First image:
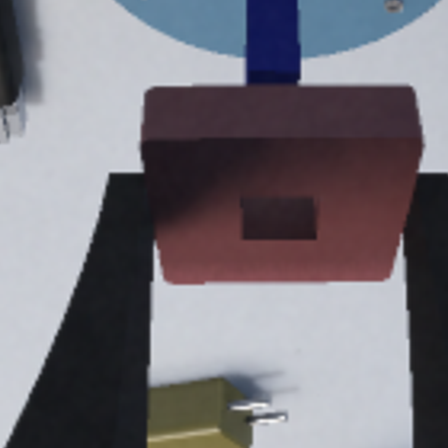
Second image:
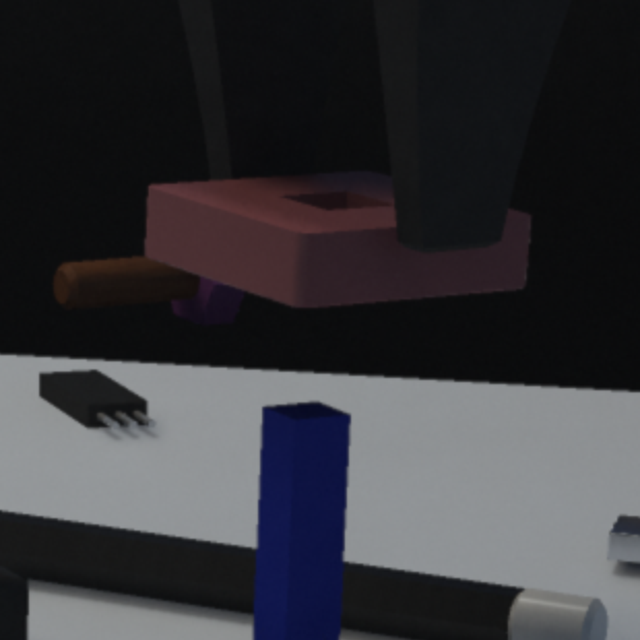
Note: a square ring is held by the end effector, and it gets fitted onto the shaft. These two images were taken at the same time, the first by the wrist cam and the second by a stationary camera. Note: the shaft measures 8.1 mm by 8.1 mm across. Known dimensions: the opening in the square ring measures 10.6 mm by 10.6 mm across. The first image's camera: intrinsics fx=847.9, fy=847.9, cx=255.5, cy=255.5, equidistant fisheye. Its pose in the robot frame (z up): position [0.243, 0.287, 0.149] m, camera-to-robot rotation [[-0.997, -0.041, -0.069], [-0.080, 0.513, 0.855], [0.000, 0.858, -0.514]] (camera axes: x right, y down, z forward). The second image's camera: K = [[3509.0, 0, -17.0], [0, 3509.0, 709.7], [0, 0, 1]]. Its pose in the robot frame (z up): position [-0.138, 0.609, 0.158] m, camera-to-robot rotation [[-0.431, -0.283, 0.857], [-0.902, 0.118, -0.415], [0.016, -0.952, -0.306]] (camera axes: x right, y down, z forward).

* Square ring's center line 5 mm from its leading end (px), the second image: [335, 232]
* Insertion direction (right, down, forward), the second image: [-0.02, 0.95, 0.31]
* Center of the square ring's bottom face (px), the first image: [278, 167]
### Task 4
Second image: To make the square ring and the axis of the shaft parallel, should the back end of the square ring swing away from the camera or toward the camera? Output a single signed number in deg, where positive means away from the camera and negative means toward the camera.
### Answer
0
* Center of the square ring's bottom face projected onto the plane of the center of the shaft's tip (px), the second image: [326, 409]
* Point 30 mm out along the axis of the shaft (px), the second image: [317, 171]
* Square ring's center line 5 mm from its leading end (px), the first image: [279, 195]
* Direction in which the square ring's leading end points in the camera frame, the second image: [-0.03, 0.95, 0.31]
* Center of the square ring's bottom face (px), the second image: [332, 272]
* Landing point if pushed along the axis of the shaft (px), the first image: [276, 77]
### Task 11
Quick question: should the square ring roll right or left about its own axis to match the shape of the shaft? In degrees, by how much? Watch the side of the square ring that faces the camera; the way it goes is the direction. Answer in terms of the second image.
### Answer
Left, 5°
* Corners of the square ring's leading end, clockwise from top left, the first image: [142, 85], [417, 83], [384, 232], [166, 235]
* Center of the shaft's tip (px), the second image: [306, 410]
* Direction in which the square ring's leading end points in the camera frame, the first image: [-0.01, -0.85, 0.53]
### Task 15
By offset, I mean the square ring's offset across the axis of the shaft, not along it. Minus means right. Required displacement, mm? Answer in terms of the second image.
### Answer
2 mm
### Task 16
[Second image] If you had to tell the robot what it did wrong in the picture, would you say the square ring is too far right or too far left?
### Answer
I'd say it's too far right.
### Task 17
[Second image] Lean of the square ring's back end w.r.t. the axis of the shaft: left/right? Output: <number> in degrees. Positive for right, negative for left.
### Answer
1
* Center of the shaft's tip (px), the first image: [272, 88]
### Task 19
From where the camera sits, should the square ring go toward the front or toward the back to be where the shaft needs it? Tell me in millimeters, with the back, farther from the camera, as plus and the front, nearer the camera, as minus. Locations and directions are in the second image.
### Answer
-1 mm
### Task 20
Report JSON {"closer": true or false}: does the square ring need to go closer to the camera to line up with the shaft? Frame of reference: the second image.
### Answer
{"closer": true}
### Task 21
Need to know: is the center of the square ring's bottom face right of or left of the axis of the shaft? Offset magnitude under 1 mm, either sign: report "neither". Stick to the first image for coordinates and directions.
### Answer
neither
